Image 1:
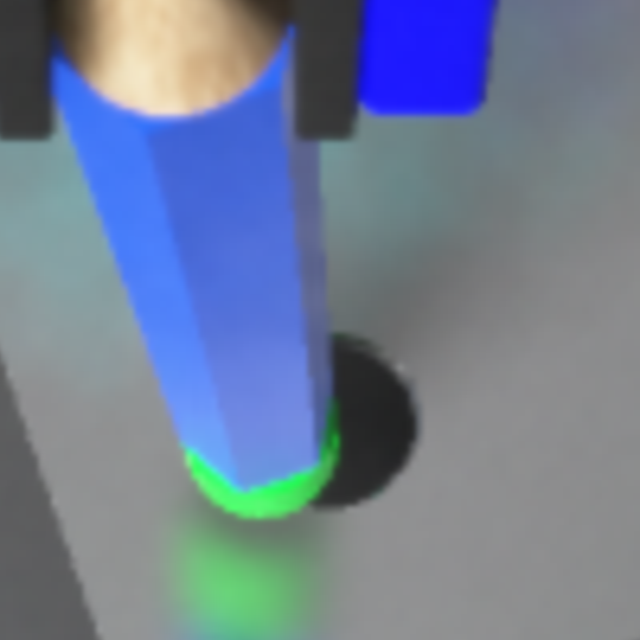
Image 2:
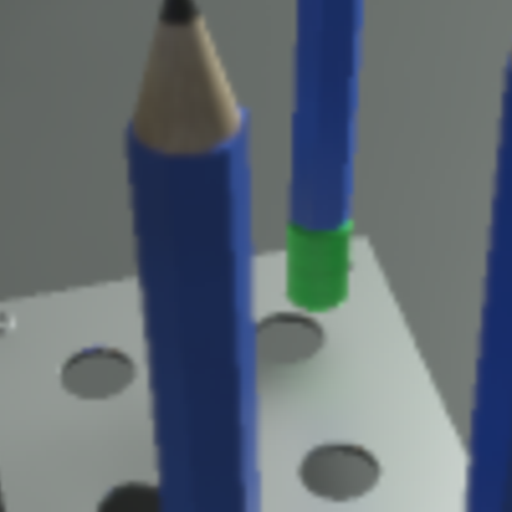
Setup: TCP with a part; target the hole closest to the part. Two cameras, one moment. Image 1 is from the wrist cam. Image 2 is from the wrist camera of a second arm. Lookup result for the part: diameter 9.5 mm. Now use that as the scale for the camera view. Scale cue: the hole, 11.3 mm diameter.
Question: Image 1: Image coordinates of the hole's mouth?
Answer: (329, 419)
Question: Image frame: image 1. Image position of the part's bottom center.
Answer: (262, 443)
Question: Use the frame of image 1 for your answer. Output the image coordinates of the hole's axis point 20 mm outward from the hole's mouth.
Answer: (335, 305)
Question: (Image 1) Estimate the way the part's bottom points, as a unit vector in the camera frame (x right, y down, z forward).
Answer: [0.05, 0.02, 1.00]
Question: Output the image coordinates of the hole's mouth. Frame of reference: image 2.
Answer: (286, 337)
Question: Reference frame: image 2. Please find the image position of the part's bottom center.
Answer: (316, 300)
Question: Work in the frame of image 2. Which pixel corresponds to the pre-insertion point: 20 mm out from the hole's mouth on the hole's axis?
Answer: (285, 232)
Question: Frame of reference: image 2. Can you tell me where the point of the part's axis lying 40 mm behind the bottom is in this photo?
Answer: (328, 40)
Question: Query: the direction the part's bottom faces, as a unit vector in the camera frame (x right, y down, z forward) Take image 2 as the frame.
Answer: [-0.02, 0.77, 0.63]
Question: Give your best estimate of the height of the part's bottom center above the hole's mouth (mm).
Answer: 4.7 mm
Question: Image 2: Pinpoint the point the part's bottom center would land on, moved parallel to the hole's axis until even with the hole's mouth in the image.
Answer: (315, 324)
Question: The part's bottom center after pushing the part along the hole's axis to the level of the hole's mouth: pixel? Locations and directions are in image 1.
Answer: (262, 467)
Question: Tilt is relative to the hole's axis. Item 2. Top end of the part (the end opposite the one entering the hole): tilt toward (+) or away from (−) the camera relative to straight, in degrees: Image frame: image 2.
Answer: -12.5°
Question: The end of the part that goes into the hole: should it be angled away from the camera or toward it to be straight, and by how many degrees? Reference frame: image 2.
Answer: Away from the camera, 12.5°
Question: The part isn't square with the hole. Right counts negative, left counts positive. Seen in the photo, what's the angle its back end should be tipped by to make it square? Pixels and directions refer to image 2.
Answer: 2.6°
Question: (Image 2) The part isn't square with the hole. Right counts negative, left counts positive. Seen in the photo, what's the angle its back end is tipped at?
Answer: -2.6°
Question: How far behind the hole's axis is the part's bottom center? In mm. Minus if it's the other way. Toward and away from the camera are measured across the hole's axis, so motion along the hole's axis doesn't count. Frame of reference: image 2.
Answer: 2.9
